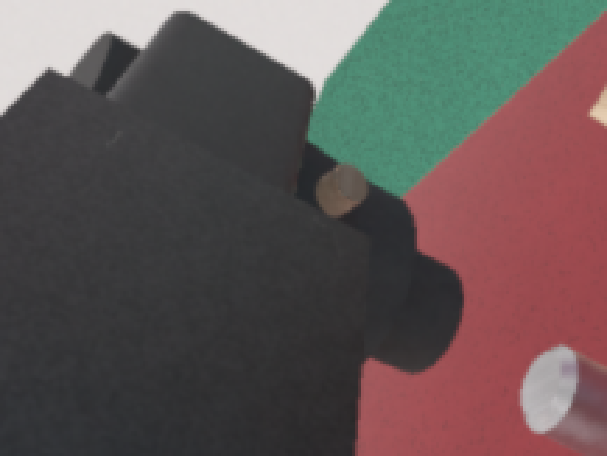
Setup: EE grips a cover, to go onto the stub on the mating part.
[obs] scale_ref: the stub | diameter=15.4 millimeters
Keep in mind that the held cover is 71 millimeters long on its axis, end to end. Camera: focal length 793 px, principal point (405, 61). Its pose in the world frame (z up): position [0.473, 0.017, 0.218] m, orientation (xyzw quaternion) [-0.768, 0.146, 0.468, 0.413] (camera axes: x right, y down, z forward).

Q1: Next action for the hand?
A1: Tilt the cover's back end 13 deg away from the camera, pivoting on its leading end. Move the cover 1 mm down in the image and 4 mm toward the camera. Then guide it straight on.
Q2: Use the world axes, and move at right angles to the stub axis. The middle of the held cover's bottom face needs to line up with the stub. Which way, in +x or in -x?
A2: +x
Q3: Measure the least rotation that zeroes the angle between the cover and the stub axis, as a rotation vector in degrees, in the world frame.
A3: [-9, -9, 0]
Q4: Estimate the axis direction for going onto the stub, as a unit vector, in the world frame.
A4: [0.00, 0.00, -1.00]
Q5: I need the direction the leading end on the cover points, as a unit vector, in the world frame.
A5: [-0.16, 0.16, -0.97]
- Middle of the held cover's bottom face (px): (426, 317)
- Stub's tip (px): (540, 383)
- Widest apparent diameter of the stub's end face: 66 px
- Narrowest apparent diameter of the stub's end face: 34 px
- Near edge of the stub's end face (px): (557, 391)
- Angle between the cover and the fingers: 79 deg
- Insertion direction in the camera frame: [0.84, 0.50, 0.22]
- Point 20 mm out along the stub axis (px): (447, 335)
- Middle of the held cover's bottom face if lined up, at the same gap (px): (432, 328)
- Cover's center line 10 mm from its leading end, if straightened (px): (378, 293)
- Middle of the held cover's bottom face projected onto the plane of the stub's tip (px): (532, 372)
